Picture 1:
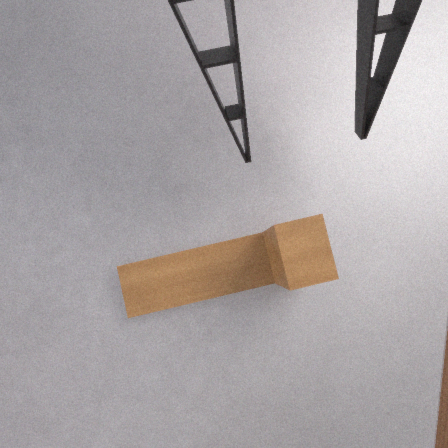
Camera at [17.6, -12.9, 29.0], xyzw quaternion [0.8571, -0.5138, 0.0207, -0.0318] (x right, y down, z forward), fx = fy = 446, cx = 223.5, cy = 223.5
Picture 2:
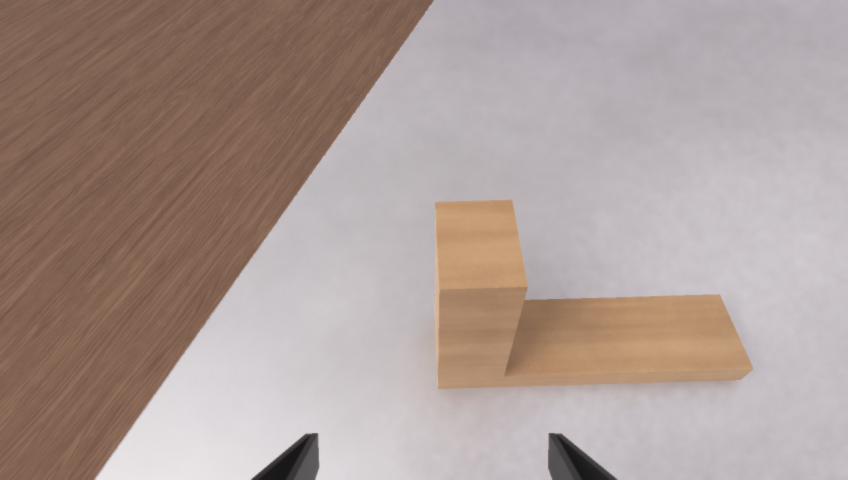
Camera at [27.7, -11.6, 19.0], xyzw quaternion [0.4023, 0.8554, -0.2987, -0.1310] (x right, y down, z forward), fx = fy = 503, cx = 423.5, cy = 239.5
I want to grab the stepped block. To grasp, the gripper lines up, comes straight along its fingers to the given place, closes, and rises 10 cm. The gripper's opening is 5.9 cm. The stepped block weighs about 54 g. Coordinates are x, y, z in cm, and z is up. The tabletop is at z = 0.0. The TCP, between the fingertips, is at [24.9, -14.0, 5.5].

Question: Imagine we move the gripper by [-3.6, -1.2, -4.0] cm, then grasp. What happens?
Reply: A finger catches its edge, and pushes it aside.
